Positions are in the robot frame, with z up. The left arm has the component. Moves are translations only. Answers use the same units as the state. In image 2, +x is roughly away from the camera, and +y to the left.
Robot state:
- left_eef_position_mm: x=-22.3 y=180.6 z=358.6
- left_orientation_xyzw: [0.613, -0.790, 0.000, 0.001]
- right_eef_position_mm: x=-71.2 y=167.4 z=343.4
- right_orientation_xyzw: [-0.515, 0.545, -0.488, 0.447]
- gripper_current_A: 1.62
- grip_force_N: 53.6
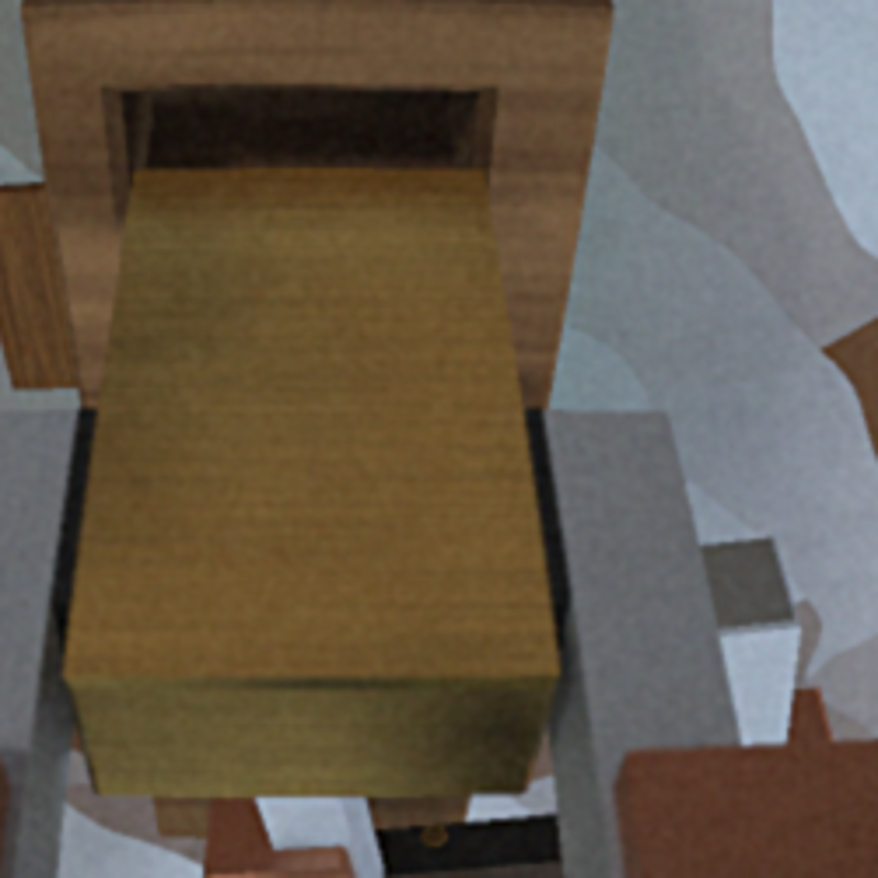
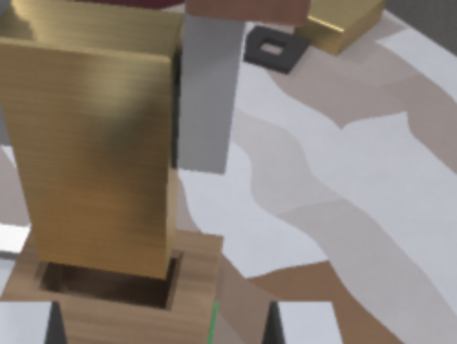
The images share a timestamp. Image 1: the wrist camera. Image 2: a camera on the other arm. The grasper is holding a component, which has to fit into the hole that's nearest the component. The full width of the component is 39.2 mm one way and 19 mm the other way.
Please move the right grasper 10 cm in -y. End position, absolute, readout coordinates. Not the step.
x=-71.2 y=67.4 z=343.4

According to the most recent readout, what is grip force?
53.6 N

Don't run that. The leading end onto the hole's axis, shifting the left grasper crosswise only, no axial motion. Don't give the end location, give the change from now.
x=0.7 y=0.9 z=0.0
